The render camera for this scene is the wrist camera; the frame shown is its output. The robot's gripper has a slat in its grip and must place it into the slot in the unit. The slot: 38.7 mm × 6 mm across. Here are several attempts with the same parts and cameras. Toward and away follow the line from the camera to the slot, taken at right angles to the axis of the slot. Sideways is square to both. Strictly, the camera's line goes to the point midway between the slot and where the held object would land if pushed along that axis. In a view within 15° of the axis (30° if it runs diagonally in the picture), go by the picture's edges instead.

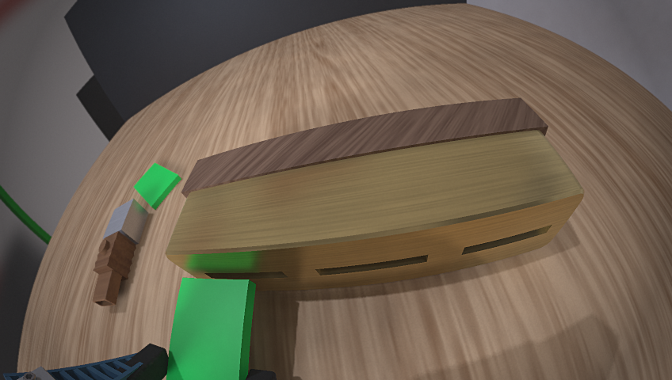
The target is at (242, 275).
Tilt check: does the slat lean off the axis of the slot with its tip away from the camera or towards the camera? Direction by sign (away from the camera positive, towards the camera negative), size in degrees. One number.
-2
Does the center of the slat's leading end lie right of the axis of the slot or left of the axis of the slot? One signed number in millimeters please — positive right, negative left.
-10.6
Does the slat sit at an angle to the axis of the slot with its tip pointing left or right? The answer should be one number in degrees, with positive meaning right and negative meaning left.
-2
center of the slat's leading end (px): (215, 280)
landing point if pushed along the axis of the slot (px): (216, 276)
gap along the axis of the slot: 2.3 mm

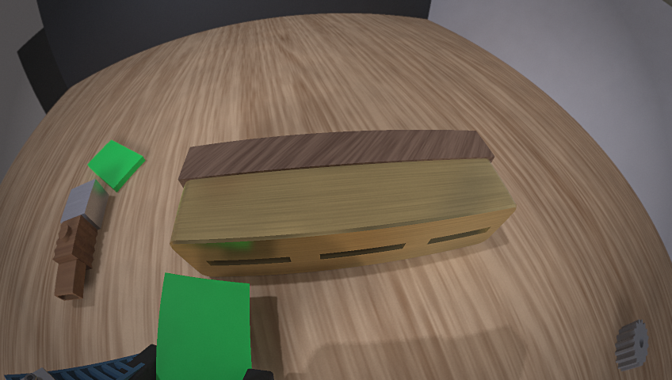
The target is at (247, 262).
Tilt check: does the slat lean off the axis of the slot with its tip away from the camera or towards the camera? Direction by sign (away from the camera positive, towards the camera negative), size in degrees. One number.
+1
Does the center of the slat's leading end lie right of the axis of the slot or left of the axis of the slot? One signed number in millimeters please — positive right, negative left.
-17.8
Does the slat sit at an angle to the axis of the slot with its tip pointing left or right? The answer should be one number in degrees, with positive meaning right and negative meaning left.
+1
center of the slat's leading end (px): (206, 280)
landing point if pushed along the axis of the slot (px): (208, 262)
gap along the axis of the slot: 8.7 mm

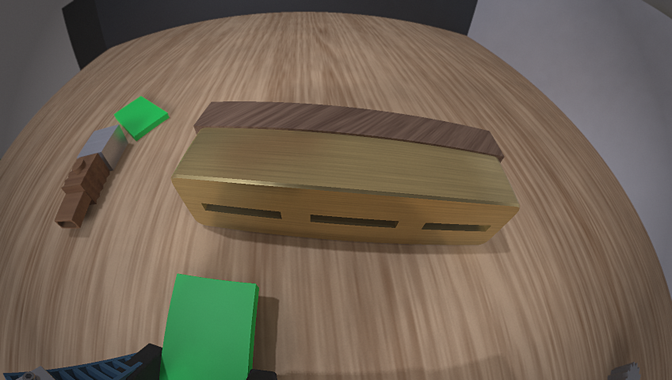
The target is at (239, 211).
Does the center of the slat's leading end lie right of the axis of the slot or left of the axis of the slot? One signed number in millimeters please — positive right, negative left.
-1.9
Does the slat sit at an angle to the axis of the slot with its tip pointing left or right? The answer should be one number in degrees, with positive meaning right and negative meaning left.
-3
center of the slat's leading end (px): (216, 280)
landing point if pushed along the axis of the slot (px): (232, 220)
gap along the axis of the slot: 31.3 mm

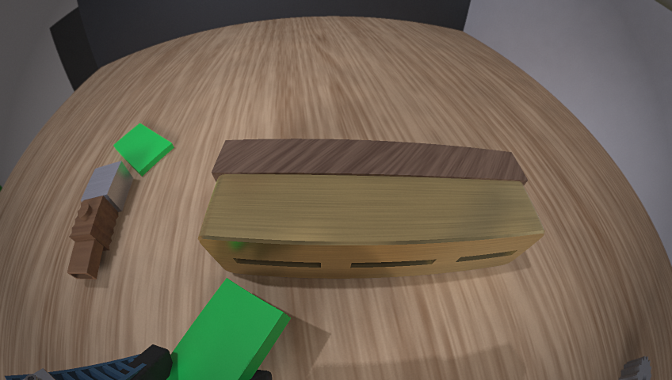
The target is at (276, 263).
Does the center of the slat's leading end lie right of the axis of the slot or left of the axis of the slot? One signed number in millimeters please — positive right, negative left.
-7.5
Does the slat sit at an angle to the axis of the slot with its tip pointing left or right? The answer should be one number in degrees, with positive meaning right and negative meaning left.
+28
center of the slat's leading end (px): (254, 296)
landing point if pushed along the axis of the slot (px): (259, 261)
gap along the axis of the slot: 15.8 mm

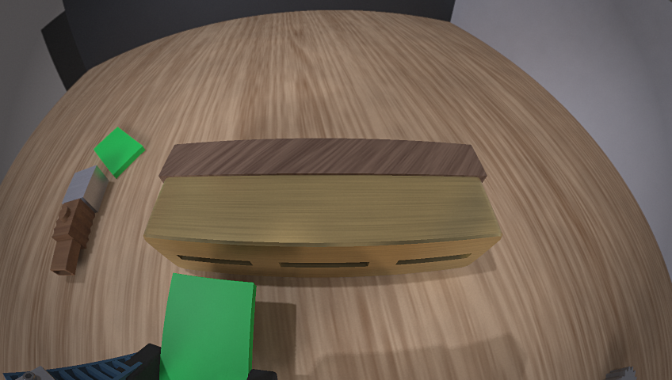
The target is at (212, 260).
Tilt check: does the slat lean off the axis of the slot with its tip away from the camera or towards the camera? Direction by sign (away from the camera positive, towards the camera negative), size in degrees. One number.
-1
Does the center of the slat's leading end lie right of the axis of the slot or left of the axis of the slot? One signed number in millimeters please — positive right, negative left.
+1.6
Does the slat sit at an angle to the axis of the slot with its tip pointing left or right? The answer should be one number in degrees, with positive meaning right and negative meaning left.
0
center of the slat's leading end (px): (212, 279)
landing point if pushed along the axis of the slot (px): (216, 257)
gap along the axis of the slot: 10.4 mm
